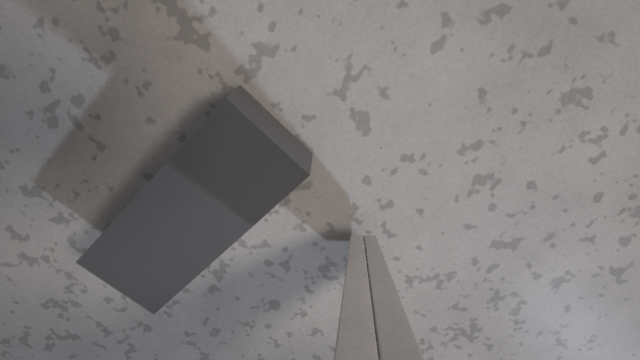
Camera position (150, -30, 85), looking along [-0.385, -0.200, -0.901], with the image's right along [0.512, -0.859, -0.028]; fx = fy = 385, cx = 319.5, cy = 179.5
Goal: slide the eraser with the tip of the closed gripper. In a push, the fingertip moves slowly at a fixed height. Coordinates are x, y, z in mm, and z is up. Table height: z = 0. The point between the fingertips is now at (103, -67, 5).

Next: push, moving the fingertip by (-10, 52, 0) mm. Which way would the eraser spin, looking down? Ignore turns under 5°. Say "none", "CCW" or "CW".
CCW
